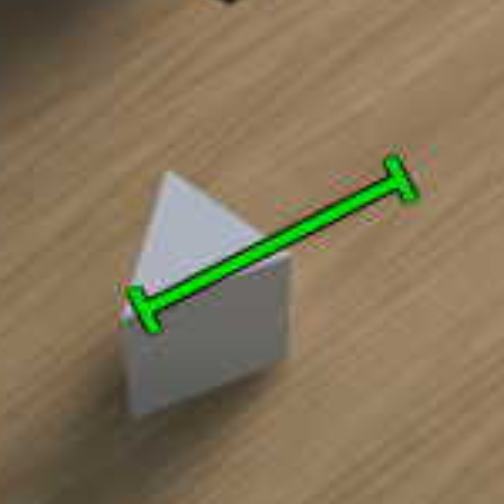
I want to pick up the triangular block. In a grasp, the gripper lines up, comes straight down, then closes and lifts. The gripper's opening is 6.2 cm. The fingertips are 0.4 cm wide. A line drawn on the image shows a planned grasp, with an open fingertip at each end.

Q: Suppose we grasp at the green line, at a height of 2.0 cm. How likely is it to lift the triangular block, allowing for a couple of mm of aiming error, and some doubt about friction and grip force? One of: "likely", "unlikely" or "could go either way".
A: unlikely
